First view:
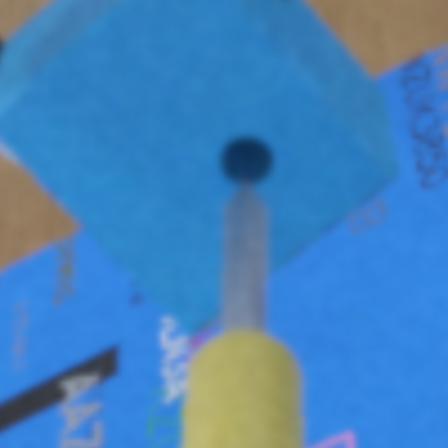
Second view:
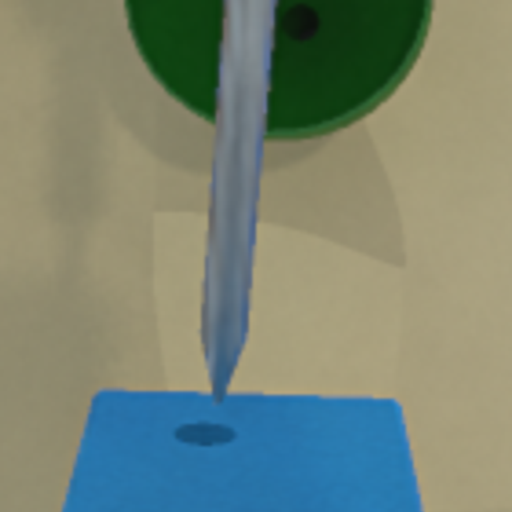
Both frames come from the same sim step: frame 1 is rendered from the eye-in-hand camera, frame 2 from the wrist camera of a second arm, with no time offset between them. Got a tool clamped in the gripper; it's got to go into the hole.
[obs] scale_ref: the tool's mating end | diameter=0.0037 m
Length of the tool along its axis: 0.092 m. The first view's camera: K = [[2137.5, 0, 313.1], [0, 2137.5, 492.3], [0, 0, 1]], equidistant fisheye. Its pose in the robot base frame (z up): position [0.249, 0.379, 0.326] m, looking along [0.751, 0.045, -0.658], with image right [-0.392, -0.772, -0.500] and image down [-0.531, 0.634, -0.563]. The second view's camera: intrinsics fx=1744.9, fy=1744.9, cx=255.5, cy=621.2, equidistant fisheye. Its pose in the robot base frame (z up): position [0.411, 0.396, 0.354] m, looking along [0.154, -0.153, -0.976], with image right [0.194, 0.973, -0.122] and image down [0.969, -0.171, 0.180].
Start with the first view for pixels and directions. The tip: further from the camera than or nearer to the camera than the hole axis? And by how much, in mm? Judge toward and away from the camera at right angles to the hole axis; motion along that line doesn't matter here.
further, 1.4 mm
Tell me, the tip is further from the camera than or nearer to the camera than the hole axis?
further
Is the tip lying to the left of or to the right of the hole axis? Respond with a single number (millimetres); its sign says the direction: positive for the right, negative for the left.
-0.1
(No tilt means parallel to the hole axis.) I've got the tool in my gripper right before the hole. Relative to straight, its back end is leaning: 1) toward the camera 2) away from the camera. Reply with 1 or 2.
2
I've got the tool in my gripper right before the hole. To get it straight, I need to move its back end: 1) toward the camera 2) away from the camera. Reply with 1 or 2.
1
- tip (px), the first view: [245, 184]
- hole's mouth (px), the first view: [246, 161]
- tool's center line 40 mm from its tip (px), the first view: [243, 409]
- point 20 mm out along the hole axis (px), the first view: [247, 244]
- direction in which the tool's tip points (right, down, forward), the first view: [-0.02, -0.56, 0.83]
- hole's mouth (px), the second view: [204, 434]
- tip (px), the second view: [218, 403]
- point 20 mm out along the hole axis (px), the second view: [210, 188]
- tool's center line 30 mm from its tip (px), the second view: [248, 26]
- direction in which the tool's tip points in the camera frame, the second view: [-0.08, 0.91, 0.40]
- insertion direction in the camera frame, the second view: [-0.03, 0.89, 0.45]
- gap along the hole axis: 2.3 mm
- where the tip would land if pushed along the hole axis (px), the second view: [217, 430]
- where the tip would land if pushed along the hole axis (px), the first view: [245, 175]
